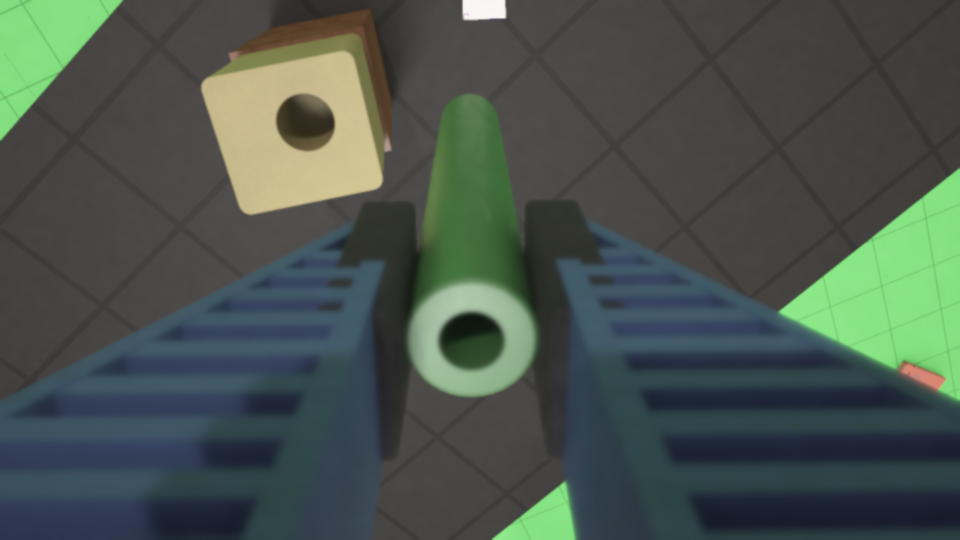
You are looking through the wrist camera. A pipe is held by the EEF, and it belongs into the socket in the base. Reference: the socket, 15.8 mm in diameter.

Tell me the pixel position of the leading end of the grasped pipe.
(469, 123)
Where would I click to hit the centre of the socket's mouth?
(305, 122)
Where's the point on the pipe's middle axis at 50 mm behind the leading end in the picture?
(470, 173)
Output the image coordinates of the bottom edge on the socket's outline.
(308, 151)
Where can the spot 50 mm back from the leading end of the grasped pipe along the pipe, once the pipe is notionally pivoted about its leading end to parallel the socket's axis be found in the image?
(492, 174)
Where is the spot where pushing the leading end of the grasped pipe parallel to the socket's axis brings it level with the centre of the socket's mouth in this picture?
(466, 117)
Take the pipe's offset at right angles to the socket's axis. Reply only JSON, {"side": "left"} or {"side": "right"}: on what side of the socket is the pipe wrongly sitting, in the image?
{"side": "right"}
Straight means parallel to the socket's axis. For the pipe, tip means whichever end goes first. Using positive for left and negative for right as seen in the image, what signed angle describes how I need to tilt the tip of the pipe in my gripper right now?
5.2°
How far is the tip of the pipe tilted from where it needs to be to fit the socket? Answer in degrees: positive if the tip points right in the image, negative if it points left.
+5.2°
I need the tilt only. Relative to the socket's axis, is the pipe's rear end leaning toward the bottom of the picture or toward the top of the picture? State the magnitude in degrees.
up, 0.4 degrees
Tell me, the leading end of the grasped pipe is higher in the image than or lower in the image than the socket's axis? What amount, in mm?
higher, 0.7 mm
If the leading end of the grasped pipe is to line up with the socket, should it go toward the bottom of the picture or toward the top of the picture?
down
